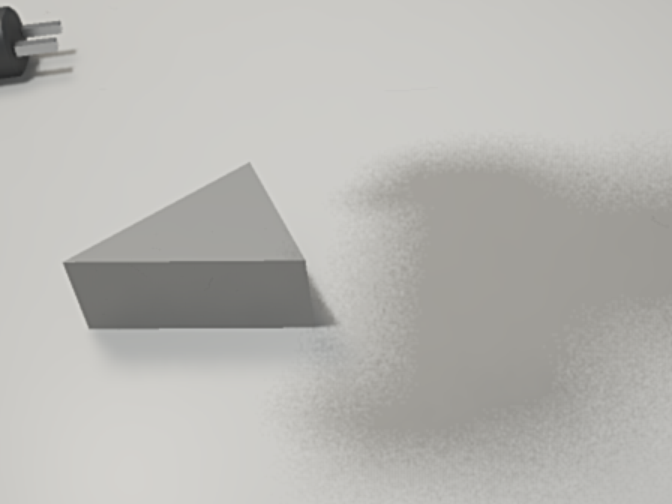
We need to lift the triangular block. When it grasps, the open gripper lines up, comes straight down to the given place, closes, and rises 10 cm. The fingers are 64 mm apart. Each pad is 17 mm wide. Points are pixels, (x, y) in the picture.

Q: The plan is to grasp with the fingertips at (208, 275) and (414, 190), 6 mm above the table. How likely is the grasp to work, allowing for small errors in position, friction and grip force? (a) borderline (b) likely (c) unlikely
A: c
